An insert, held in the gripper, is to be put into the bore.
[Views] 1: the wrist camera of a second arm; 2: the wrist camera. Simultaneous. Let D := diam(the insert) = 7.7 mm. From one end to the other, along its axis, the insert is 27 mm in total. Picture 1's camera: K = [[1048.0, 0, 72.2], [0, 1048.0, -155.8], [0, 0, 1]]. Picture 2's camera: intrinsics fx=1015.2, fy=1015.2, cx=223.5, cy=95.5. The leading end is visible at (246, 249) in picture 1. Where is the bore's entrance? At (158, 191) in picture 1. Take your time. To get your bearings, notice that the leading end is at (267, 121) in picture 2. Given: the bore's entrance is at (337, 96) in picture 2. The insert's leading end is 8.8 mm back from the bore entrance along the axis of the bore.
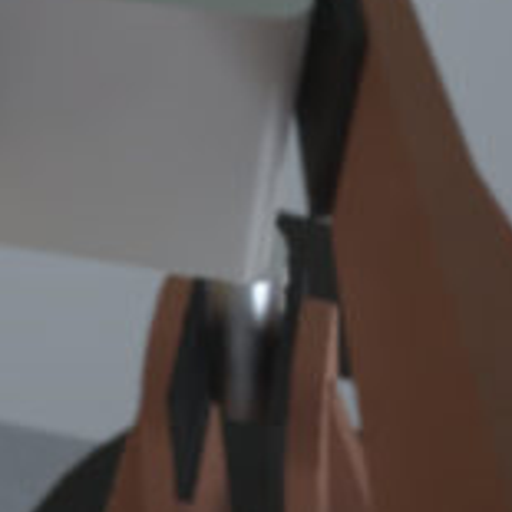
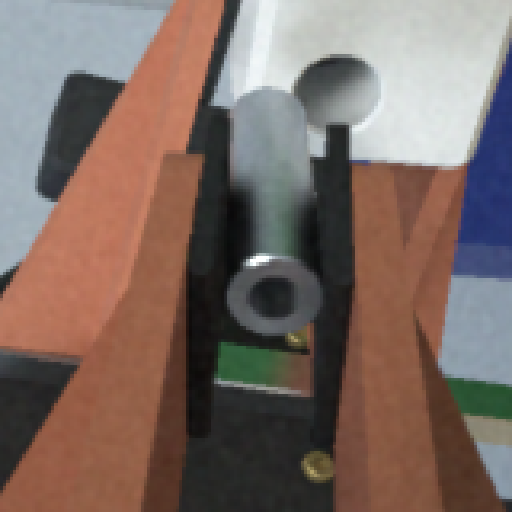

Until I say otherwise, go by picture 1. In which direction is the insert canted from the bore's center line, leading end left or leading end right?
Left

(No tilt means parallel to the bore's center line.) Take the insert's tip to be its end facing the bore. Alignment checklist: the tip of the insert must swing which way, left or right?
right

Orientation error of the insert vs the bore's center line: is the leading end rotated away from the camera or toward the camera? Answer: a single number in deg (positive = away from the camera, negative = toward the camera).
-3

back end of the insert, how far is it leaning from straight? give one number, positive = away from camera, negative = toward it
+3°

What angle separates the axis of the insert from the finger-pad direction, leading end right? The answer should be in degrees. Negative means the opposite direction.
3
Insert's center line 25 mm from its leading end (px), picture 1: (243, 377)
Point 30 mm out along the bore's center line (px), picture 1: (146, 365)
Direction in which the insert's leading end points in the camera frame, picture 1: [-0.09, -0.80, -0.59]
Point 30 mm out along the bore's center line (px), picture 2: (390, 282)
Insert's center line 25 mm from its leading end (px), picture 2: (274, 279)
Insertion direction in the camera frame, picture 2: [-0.05, -0.52, 0.85]
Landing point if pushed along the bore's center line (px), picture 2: (260, 76)
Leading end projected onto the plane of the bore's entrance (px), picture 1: (255, 191)
